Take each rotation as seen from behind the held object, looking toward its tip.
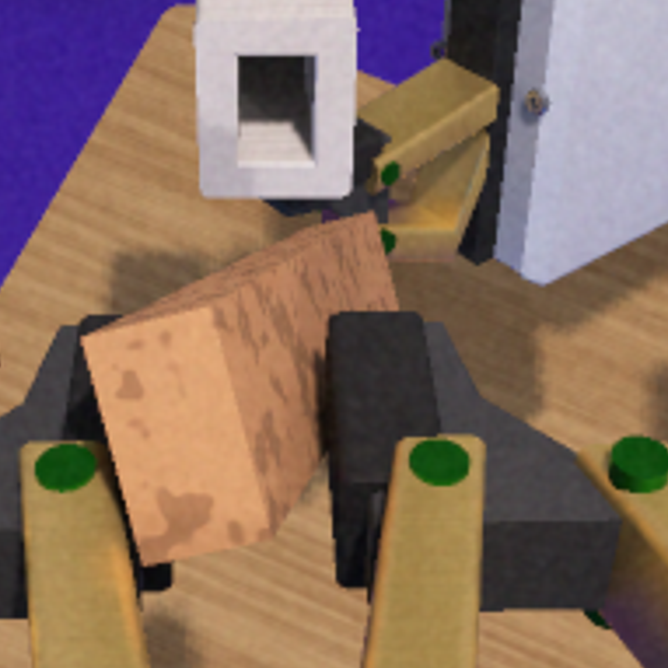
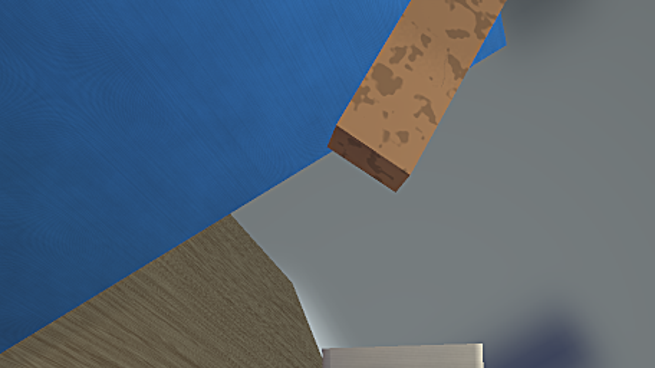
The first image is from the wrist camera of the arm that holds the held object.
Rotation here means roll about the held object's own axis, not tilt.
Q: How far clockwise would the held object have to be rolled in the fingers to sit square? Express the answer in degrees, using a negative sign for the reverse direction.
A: 14
